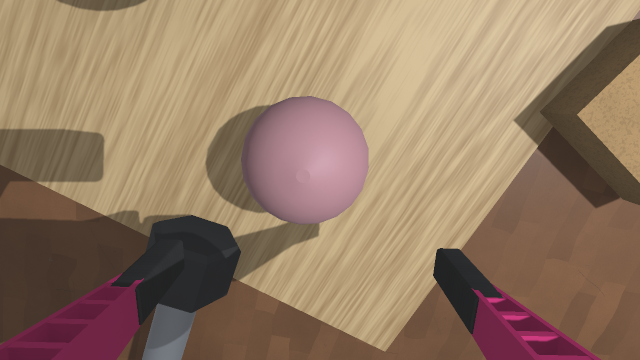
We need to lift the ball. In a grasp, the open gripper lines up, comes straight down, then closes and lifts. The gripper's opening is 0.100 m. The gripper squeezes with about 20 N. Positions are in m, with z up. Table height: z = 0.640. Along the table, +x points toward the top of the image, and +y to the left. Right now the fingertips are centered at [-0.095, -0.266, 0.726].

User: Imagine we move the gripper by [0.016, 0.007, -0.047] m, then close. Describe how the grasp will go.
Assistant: It's held firmly, and lifts cleanly.

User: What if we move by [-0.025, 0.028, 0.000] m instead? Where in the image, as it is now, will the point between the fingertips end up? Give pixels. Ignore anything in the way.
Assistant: [244, 312]

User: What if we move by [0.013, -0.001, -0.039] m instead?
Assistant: [314, 198]

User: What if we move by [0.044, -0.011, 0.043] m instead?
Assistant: [350, 180]

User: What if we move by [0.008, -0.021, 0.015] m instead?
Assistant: [369, 258]

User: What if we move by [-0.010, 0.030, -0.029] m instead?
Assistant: [250, 249]

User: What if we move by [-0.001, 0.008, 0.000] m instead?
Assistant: [289, 260]

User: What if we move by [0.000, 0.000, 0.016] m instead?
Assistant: [309, 280]

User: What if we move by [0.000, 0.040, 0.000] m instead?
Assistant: [210, 259]
